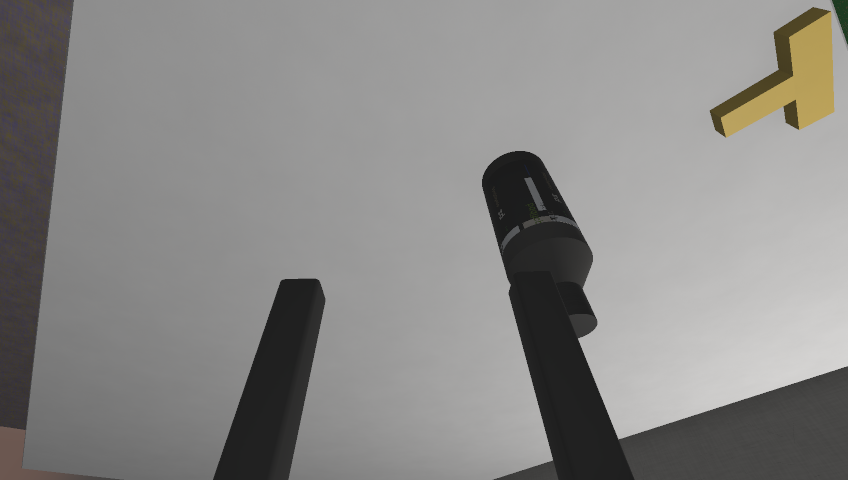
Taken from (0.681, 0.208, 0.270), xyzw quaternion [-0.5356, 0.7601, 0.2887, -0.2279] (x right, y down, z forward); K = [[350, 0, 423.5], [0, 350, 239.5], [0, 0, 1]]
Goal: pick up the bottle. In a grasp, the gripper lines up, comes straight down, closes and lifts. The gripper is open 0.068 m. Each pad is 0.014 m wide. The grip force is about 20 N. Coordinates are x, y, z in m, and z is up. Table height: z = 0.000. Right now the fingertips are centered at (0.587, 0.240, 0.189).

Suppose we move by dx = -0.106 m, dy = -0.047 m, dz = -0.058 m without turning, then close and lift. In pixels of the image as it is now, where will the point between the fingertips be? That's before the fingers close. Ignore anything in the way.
(536, 297)

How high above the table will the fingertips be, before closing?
0.131 m

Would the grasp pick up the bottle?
Yes.
